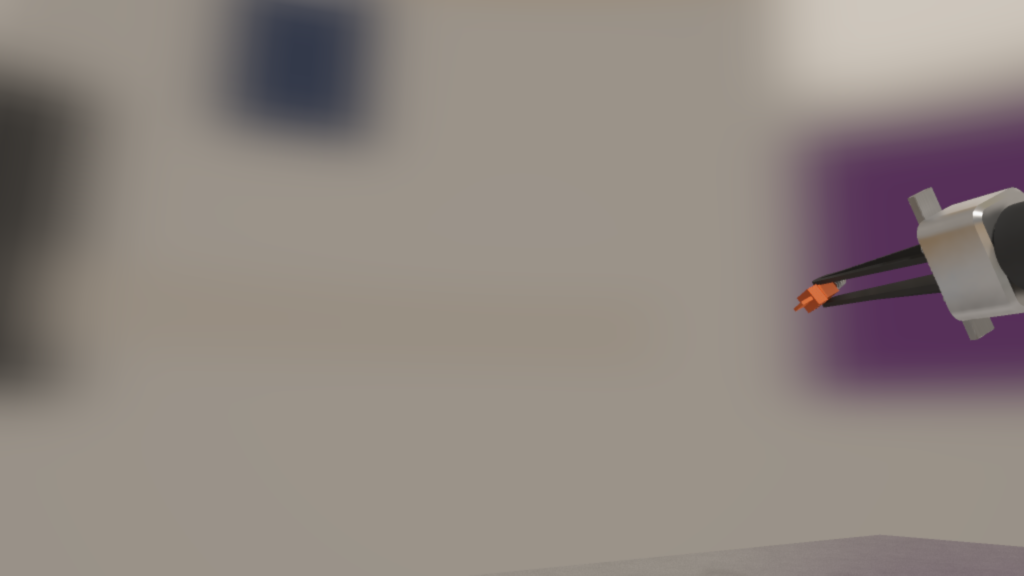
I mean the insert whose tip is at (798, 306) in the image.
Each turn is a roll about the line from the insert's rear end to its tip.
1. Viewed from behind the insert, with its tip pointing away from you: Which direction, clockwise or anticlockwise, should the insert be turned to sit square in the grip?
Anticlockwise

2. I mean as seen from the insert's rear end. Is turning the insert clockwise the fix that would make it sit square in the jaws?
No

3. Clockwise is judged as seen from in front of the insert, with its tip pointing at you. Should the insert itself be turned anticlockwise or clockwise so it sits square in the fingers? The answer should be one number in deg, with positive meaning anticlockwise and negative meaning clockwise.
-20

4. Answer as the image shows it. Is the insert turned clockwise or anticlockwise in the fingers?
Anticlockwise
